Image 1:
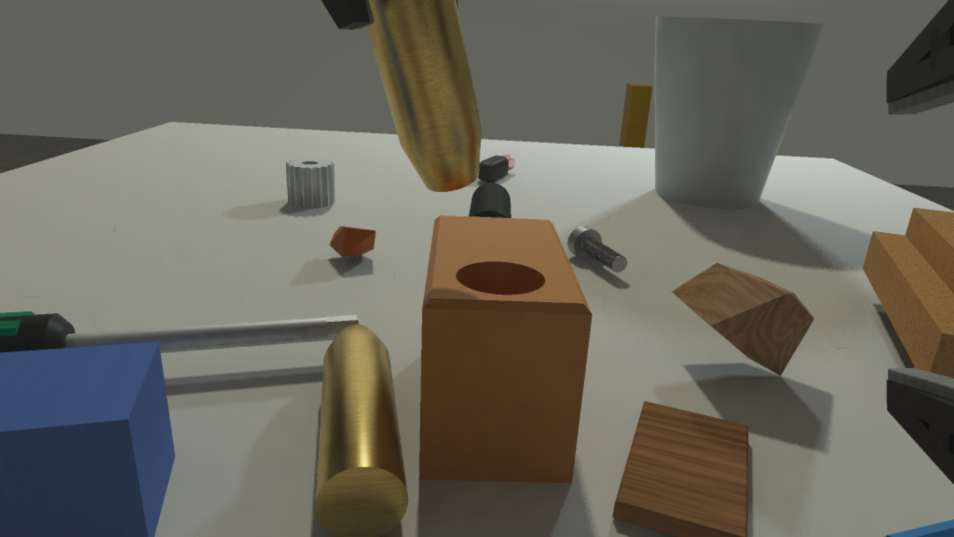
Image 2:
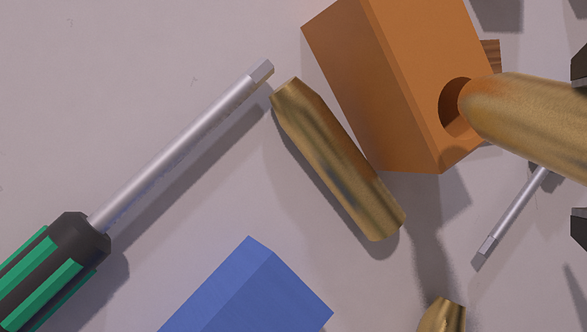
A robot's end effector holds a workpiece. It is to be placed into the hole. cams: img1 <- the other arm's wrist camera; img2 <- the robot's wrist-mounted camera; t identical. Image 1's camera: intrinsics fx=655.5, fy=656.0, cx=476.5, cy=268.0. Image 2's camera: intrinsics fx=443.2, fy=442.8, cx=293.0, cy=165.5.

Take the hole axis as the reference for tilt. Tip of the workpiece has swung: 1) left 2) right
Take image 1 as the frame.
2
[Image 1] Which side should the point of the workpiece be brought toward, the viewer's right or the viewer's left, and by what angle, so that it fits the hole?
The viewer's left, 14°
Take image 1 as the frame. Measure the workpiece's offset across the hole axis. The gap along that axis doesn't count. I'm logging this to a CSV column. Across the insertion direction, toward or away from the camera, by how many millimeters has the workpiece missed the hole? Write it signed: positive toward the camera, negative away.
-7
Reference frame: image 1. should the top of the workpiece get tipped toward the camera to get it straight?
no
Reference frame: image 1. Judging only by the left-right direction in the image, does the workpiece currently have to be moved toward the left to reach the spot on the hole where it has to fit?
No
